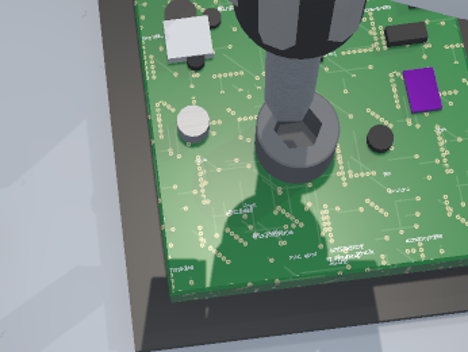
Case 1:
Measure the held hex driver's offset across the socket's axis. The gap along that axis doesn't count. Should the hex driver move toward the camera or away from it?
toward
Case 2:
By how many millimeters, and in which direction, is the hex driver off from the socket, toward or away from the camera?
0.9 mm away from the camera
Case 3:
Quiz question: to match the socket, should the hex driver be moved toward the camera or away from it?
Toward it
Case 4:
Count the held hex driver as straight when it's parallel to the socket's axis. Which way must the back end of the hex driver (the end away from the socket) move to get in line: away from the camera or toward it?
Away from the camera
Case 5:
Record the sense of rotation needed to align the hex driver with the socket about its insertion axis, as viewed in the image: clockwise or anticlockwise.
anticlockwise
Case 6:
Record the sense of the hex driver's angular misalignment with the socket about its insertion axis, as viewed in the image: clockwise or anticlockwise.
clockwise
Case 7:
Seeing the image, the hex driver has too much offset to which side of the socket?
The left
